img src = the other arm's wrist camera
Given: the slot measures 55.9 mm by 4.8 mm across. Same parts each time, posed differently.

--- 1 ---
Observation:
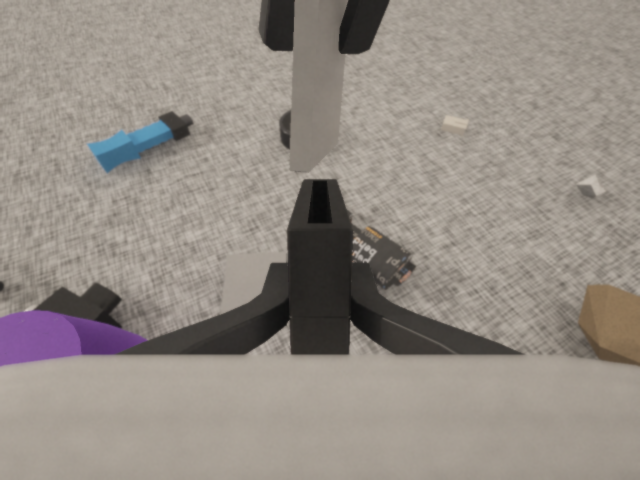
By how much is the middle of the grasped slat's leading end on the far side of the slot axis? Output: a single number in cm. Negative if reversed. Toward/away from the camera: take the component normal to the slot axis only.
+0.27

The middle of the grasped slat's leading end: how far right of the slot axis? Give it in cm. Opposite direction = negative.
+0.01

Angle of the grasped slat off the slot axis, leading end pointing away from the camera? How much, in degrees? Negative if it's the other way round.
+4

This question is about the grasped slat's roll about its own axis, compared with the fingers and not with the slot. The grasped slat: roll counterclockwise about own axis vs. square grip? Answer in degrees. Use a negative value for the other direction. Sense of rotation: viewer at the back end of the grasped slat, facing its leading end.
-32

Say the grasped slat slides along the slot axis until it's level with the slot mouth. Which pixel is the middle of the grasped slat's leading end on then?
(320, 193)

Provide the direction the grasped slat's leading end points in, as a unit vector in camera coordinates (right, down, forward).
[-0.07, 0.93, 0.37]

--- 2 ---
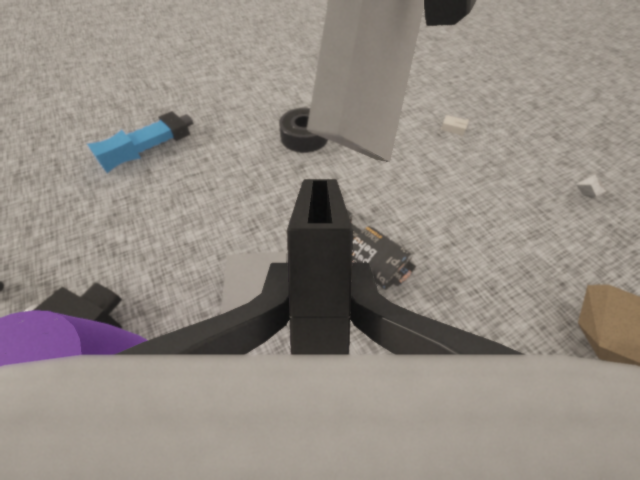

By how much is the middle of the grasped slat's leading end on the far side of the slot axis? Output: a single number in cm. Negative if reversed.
-2.13

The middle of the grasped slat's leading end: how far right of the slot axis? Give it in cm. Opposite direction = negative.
+0.98

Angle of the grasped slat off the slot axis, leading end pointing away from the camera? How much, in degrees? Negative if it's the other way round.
-6

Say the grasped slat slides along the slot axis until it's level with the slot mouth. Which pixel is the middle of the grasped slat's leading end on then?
(361, 215)

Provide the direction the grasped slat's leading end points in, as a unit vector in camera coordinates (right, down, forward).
[-0.18, 0.96, 0.22]

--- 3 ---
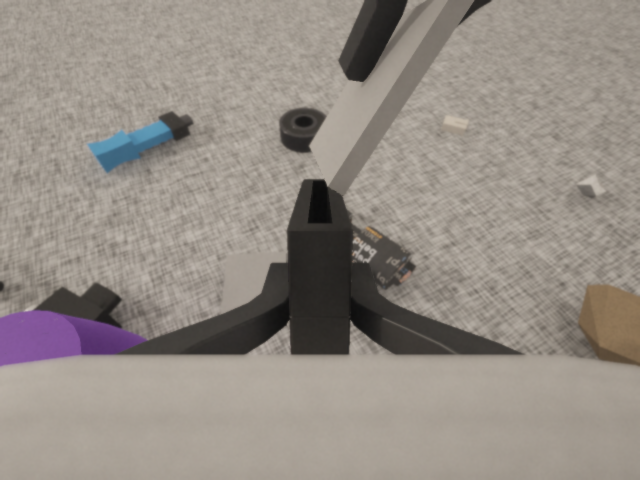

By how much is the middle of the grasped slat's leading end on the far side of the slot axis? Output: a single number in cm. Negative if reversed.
+0.65

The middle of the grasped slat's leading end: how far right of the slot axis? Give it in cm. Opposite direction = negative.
+0.05

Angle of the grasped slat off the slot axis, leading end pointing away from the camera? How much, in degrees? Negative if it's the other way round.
+2

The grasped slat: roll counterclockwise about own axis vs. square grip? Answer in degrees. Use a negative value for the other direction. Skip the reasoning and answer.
-24

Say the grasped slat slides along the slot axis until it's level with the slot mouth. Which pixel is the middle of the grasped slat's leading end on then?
(321, 191)

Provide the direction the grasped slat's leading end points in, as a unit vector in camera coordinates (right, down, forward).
[-0.53, 0.79, 0.29]

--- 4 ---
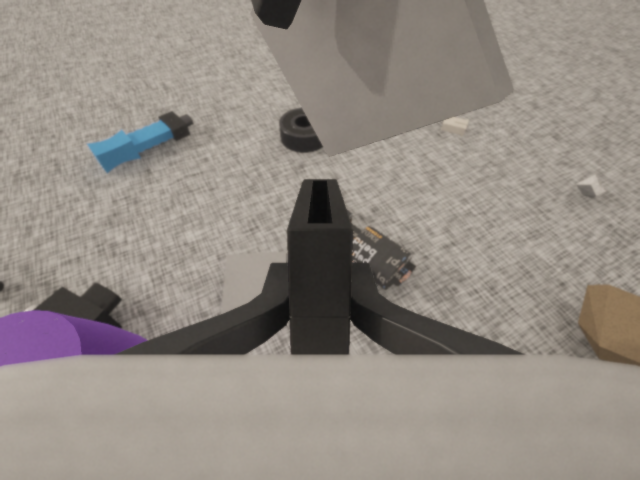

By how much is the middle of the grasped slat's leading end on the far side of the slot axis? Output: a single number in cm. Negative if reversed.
-0.74

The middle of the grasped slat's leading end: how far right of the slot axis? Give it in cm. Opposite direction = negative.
+1.76

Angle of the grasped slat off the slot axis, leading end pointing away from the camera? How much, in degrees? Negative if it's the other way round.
+6

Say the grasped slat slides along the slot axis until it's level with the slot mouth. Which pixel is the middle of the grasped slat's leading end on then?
(389, 202)

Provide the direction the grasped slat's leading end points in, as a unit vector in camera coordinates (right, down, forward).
[0.50, 0.81, 0.31]
